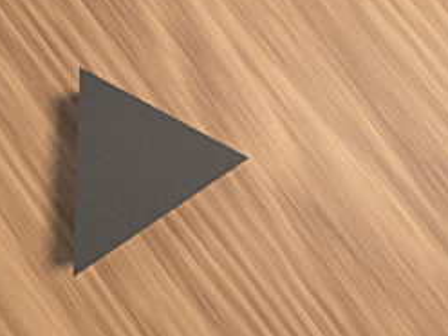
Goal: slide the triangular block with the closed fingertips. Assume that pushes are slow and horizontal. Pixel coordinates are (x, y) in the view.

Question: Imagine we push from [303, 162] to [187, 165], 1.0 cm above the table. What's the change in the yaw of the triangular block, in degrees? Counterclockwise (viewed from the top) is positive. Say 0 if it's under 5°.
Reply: 0
